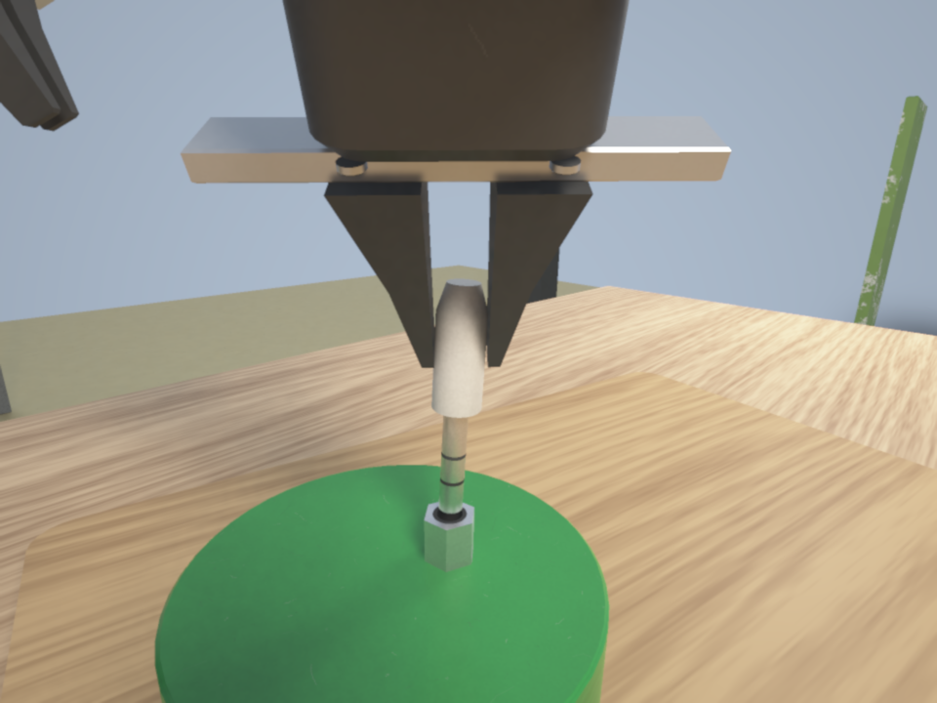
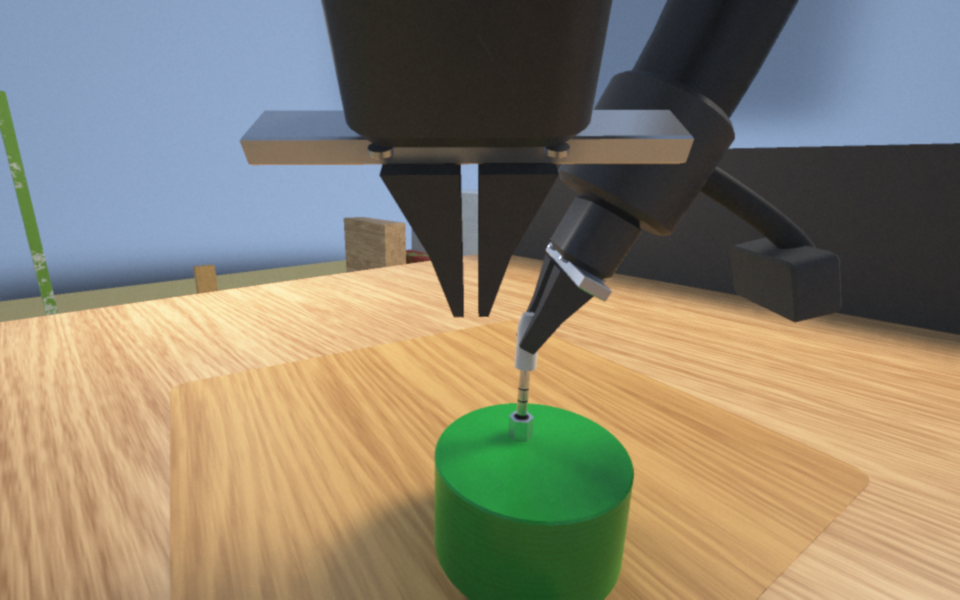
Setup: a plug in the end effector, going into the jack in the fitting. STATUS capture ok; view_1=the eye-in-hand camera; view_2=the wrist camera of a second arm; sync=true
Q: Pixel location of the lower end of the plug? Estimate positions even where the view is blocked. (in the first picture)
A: (450, 509)
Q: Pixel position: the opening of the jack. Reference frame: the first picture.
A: (449, 513)
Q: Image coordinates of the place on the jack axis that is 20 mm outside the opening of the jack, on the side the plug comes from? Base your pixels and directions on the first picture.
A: (450, 446)
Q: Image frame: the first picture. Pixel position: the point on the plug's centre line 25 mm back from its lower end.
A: (455, 424)
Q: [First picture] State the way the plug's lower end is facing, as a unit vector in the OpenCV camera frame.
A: [-0.06, 0.95, 0.31]
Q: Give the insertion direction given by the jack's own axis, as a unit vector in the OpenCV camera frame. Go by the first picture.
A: [-0.02, 0.96, 0.29]
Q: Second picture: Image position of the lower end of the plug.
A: (521, 414)
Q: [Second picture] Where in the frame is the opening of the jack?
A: (521, 416)
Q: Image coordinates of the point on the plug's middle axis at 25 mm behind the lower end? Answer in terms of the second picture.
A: (524, 374)
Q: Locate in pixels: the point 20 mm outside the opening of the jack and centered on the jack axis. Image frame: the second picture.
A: (523, 385)
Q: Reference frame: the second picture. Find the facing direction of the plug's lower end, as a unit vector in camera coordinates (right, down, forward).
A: [-0.05, 0.97, 0.22]
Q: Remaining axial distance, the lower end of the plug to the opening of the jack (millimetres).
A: 1.4 mm
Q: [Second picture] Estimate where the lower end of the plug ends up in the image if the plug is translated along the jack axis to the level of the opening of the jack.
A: (521, 416)
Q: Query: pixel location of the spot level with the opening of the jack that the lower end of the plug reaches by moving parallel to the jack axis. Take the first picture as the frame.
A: (450, 513)
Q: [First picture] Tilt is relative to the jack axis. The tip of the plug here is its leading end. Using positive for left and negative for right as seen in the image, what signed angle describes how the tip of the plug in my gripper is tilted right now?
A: 3°
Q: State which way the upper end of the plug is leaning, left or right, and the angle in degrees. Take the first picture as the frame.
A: Right, 3 degrees
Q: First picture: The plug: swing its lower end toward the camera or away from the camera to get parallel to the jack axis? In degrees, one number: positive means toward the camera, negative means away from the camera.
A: 1
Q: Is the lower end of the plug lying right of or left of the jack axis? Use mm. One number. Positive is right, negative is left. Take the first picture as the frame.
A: 0.1
